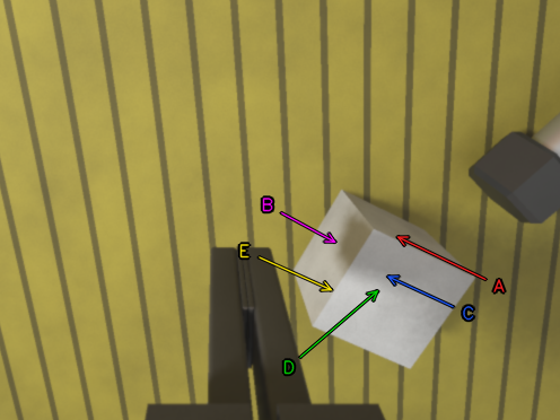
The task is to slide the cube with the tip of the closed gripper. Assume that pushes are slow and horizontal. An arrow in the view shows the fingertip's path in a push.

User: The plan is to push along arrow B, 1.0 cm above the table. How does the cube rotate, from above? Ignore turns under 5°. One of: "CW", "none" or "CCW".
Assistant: none
